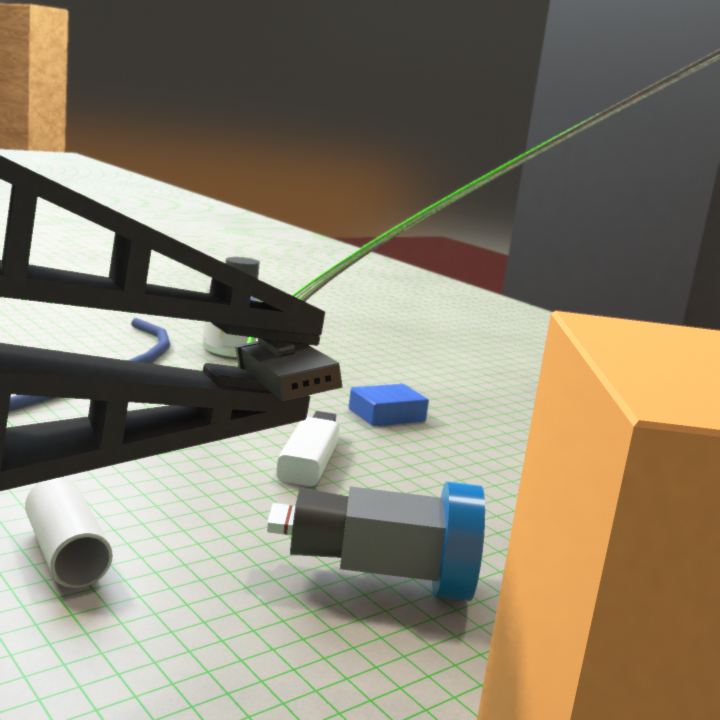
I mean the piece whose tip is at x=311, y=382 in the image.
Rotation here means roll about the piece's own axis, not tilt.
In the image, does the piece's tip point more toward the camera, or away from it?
Toward

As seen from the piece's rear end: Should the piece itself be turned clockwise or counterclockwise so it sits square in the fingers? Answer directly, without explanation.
Counterclockwise

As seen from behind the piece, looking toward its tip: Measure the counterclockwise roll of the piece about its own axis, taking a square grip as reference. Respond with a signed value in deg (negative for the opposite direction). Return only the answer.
-19

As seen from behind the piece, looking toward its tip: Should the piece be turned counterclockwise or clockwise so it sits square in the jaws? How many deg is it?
Counterclockwise, 19°
